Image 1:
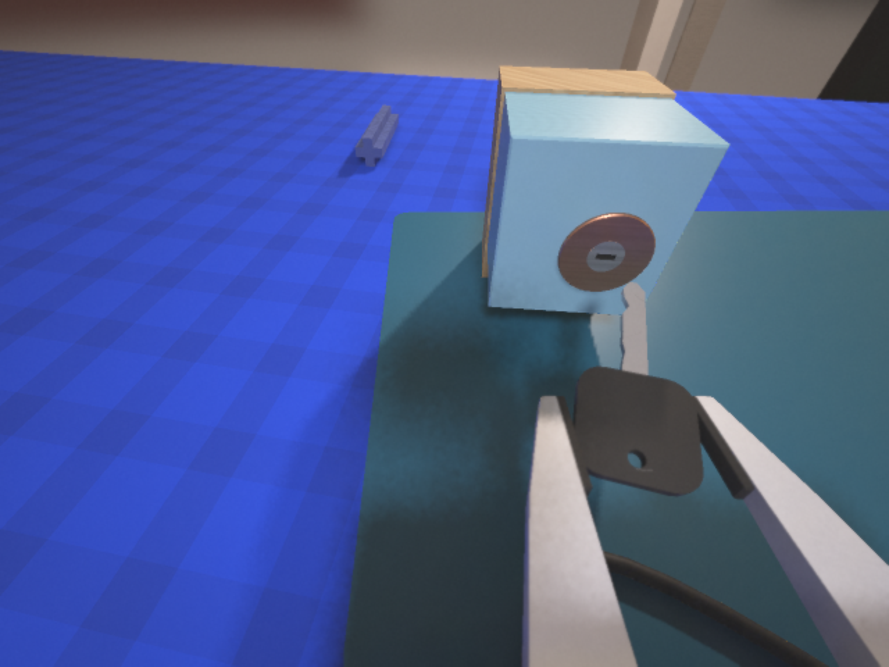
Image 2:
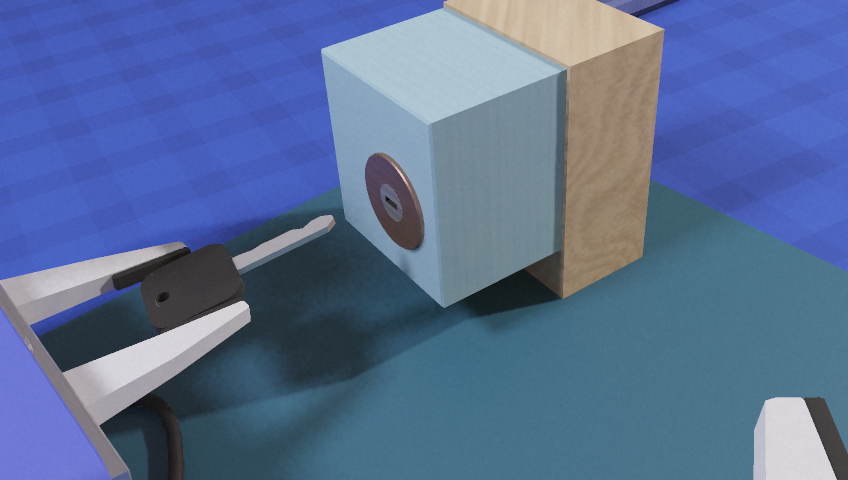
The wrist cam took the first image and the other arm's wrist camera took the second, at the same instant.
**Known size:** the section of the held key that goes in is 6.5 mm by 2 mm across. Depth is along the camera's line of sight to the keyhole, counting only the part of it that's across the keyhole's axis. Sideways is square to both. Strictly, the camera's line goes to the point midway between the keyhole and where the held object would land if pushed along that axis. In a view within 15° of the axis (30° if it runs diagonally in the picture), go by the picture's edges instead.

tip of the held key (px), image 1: x=631, y=284
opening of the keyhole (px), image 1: x=605, y=257
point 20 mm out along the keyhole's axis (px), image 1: x=619, y=293
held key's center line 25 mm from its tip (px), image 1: x=632, y=354
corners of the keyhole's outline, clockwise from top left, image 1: x=596, y=253, x=616, y=254, x=614, y=260, x=594, y=259
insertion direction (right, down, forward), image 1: [0.08, -0.71, 0.70]
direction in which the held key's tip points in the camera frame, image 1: [0.25, -0.81, 0.53]
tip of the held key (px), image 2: x=333, y=218
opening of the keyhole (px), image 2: x=391, y=202
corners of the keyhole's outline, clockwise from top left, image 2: x=385, y=195, x=397, y=204, x=397, y=210, x=385, y=201
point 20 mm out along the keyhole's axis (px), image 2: x=334, y=227
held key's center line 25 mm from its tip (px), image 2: x=255, y=256
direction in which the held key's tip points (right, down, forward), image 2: [0.88, -0.44, 0.16]
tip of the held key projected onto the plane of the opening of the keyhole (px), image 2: x=393, y=193
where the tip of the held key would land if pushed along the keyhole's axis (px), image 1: x=615, y=246

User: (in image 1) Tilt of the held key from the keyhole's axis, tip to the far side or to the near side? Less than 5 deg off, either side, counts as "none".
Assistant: none

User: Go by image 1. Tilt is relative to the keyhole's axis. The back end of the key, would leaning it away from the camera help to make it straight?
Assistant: No

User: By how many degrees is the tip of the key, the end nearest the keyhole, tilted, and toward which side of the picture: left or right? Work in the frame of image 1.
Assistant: 15° to the right

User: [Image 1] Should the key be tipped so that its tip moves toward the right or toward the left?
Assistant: Its tip should move toward the left.

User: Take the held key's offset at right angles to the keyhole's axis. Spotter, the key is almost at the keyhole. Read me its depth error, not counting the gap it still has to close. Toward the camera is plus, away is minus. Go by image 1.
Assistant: +2.6 mm

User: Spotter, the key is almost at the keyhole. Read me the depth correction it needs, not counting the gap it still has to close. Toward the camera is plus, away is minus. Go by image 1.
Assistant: -2.6 mm

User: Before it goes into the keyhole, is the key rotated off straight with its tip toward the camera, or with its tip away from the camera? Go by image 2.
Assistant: It's rotated with its tip toward the camera.
